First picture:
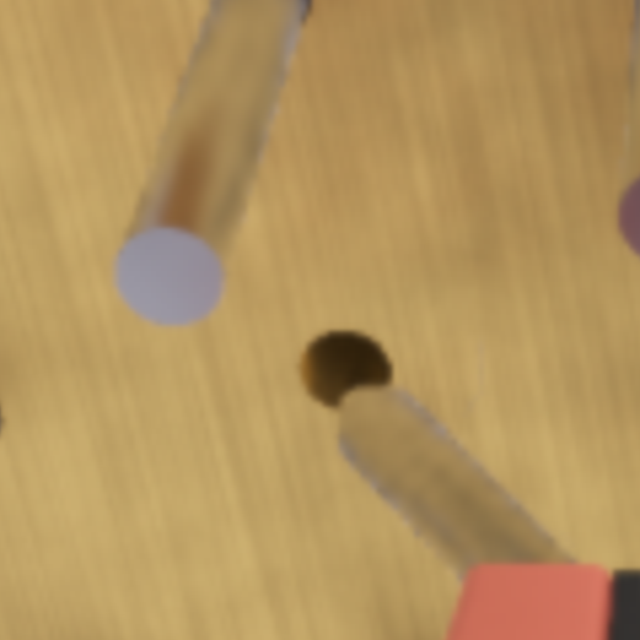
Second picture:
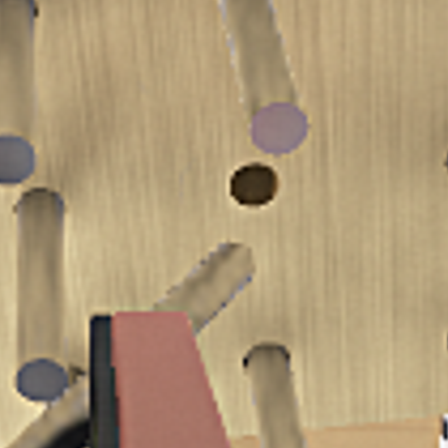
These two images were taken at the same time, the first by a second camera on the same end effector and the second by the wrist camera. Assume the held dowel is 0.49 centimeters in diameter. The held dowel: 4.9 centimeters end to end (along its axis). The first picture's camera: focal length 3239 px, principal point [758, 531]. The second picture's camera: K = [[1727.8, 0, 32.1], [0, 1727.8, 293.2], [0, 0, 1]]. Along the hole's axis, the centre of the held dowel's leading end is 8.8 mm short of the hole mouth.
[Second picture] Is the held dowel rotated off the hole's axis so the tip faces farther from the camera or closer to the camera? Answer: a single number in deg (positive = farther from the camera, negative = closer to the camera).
10
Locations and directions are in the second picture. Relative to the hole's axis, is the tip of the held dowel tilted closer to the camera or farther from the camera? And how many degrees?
10° farther
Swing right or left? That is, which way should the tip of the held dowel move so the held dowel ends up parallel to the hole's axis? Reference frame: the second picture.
left
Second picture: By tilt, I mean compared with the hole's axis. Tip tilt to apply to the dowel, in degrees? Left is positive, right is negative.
+30°
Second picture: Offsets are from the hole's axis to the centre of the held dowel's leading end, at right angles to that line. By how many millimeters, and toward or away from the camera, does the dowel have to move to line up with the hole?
2 mm toward the camera.
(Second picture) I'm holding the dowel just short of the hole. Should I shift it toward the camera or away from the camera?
I should shift it toward the camera.
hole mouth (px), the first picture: [346, 371]
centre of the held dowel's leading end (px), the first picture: [355, 403]
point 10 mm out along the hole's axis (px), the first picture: [326, 462]
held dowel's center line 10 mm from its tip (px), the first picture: [438, 489]
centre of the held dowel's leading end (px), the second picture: [245, 251]
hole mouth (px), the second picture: [254, 185]
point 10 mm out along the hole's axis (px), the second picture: [265, 232]
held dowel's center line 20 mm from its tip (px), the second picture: [153, 342]
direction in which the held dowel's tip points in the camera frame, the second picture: [0.52, -0.44, 0.73]
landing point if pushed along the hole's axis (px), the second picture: [236, 209]
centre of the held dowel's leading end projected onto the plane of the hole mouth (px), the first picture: [372, 325]
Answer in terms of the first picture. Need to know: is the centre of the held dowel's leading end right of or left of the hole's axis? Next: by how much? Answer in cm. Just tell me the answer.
0.1 cm right
